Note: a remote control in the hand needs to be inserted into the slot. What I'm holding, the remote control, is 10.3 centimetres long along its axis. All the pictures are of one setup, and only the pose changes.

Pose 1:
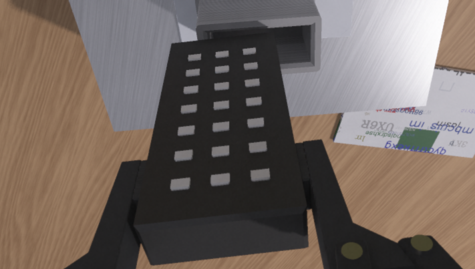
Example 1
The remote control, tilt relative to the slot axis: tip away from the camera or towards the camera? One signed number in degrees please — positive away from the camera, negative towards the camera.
-0.3
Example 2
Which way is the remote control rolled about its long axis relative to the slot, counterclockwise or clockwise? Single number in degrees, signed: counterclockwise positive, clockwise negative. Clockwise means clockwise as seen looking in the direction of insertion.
2.1
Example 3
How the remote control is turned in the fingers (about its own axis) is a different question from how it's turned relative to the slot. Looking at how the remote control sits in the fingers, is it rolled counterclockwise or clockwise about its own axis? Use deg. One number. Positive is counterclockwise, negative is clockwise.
0.0
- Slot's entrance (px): [260, 49]
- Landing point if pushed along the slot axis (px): [225, 53]

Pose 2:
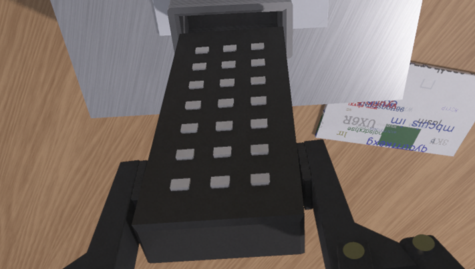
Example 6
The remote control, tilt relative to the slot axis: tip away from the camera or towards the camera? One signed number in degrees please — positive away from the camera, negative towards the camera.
-3.2
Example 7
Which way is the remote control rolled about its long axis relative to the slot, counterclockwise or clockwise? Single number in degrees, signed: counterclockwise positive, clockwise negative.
2.3
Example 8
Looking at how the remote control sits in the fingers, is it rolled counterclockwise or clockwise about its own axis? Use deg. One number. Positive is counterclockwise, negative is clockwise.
-1.2
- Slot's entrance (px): [232, 34]
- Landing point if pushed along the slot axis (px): [233, 39]

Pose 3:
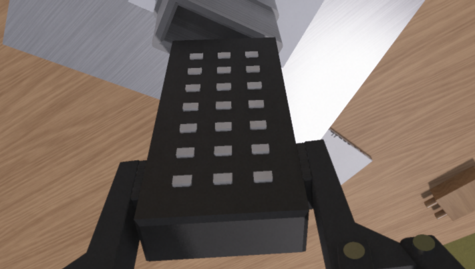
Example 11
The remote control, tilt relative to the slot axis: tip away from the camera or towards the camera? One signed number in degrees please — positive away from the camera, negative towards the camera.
2.3
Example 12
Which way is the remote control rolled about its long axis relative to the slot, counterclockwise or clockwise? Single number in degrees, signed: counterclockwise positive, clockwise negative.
28.3
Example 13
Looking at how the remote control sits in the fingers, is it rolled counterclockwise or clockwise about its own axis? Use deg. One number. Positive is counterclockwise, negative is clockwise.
-4.8
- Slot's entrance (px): [218, 45]
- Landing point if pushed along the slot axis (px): [225, 47]

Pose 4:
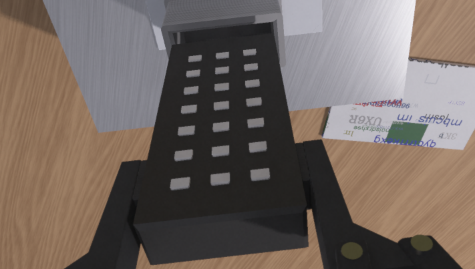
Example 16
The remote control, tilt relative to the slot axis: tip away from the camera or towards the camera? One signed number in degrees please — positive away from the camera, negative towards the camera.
0.0
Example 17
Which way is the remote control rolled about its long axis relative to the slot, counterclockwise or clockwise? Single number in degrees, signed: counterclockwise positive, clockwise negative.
0.0
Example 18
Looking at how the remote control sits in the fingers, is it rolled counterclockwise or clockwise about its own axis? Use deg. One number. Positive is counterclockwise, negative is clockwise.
0.0
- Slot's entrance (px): [225, 47]
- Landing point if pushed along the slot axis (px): [225, 47]

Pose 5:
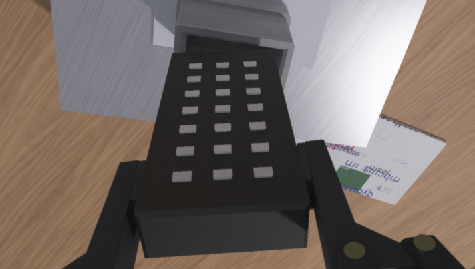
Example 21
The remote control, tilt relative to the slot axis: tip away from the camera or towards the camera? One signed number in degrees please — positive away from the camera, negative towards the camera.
2.8
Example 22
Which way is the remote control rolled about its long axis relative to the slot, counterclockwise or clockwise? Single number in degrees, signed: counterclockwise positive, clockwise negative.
11.3
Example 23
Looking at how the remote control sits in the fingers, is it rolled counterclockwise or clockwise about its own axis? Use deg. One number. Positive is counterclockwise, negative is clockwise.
-5.1
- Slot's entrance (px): [232, 61]
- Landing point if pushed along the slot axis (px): [224, 60]

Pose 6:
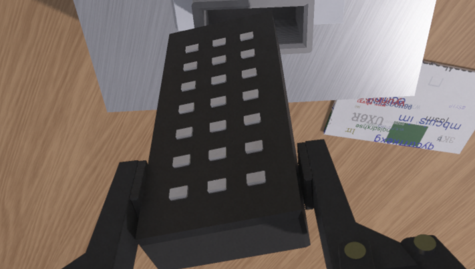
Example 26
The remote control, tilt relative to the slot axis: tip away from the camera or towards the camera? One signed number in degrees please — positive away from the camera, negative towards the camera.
-6.2
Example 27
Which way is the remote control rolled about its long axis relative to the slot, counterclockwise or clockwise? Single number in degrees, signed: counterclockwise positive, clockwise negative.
11.1
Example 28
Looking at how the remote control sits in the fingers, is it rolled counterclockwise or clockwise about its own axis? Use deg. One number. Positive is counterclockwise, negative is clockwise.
7.2
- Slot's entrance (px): [254, 28]
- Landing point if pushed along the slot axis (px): [225, 26]

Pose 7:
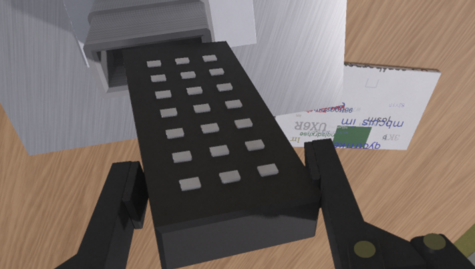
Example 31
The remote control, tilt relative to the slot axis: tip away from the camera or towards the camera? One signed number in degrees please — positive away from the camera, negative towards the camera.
1.7
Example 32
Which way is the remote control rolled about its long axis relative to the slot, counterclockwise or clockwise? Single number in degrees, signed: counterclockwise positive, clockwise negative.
-7.0
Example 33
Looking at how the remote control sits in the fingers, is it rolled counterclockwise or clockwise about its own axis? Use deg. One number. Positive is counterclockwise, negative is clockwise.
-8.1
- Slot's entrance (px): [154, 64]
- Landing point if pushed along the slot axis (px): [176, 58]

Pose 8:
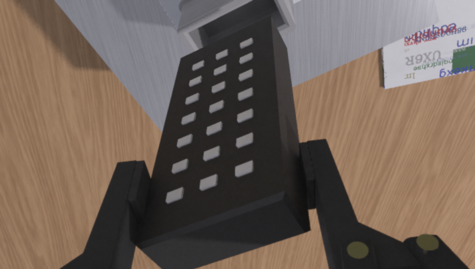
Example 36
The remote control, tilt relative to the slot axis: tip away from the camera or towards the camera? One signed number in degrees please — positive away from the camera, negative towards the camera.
-1.0
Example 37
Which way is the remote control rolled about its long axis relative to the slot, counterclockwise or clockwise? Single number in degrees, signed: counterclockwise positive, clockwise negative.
0.1
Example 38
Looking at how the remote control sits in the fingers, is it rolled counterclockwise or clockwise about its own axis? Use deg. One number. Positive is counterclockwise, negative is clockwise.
20.7
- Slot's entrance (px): [236, 29]
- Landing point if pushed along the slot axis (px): [233, 24]
